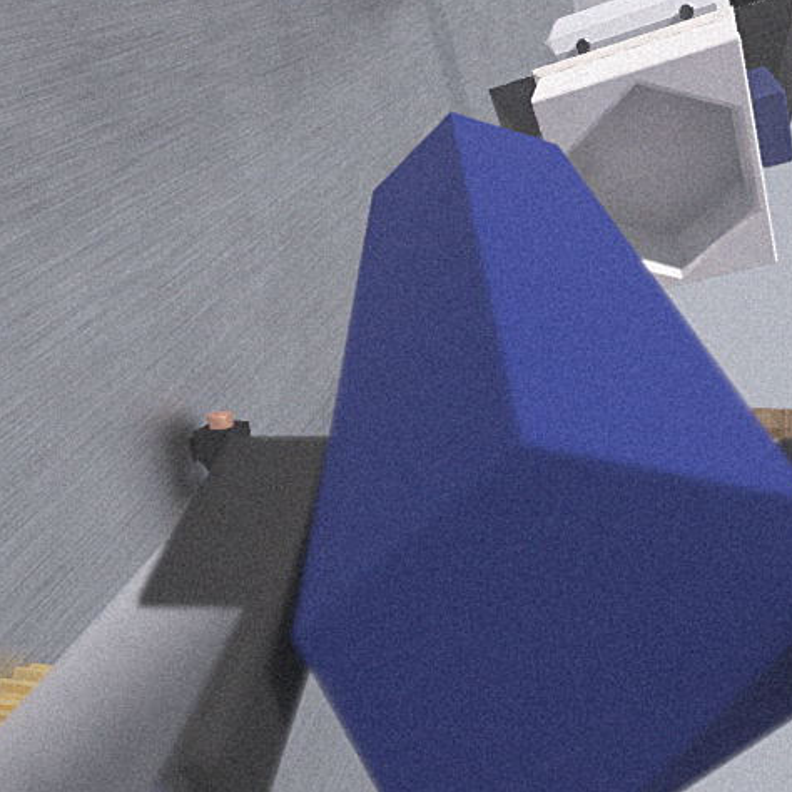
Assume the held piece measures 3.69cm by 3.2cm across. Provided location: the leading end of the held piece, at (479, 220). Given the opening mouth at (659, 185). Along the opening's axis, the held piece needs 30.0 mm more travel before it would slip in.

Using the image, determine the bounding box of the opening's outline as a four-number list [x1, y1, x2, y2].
[566, 88, 753, 271]

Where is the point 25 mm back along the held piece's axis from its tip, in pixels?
(491, 270)

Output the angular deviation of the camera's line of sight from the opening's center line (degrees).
19

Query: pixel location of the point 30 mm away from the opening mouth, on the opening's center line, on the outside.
(666, 243)

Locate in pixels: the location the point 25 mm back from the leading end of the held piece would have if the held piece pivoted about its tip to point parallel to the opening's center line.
(453, 282)

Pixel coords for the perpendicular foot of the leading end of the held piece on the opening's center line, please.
(666, 243)

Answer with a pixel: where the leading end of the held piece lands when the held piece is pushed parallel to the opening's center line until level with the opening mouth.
(501, 166)

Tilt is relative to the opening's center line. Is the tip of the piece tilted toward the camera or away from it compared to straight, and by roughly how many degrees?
Away from the camera, 6°

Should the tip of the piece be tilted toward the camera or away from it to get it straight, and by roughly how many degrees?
Toward the camera, 6°

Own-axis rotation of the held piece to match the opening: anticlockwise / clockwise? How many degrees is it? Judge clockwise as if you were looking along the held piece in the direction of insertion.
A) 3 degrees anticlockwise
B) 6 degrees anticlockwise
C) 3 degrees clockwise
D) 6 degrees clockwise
B

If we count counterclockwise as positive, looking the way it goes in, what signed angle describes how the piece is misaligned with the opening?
-6°

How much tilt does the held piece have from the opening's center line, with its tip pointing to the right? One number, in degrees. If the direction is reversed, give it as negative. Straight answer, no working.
-12

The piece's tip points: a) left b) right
a

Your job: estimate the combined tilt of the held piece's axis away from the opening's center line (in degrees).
14
